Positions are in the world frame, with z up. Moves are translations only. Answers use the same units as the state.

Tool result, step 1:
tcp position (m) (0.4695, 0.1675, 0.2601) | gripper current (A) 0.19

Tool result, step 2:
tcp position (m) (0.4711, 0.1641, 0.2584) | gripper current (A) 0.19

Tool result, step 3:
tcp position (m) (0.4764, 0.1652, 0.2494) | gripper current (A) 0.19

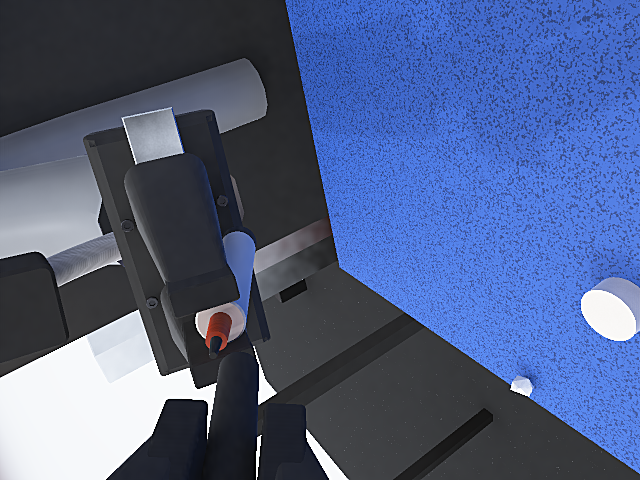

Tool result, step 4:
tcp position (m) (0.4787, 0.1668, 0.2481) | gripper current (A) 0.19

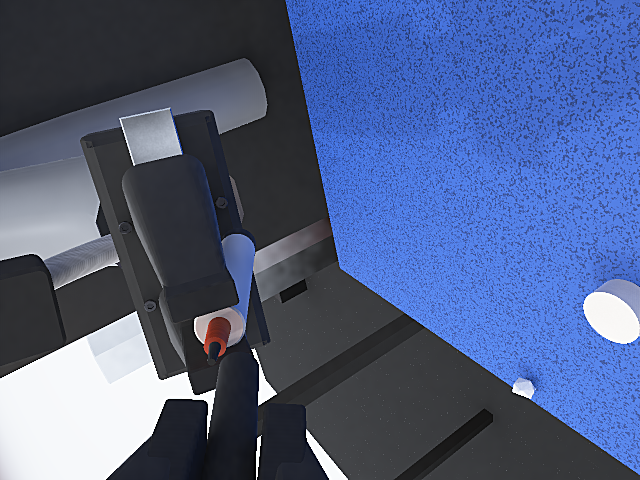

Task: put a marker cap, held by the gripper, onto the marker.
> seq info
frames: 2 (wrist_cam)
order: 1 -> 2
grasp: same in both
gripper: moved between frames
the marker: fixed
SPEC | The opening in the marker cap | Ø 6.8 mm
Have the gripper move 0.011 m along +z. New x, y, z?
(0.4787, 0.1668, 0.2591)
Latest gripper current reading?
0.19 A
